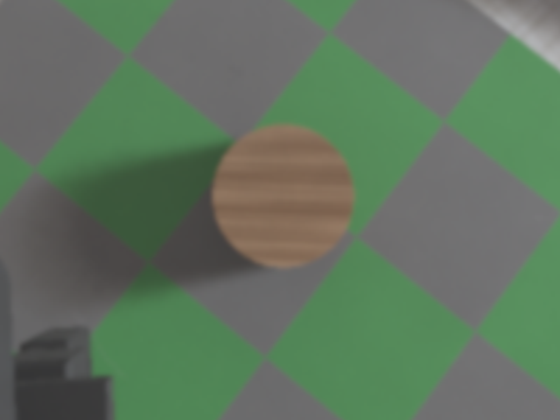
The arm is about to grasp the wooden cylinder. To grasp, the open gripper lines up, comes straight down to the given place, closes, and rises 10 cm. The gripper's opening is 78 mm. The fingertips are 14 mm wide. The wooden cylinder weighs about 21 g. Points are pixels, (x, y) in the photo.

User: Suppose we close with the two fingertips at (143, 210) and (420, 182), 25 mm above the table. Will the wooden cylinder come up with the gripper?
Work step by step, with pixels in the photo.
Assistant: Way in: clear.
The fingers overlap it by 4 mm from their tips.
Width at the pads: 38 mm
Once gripped, the pads press on it head-on.
Weight: about 21 g
Center of mass: (281, 196), 0 mm horizontally from the middle of where it's gripped
The pads can hold that.
Answer: Yes.
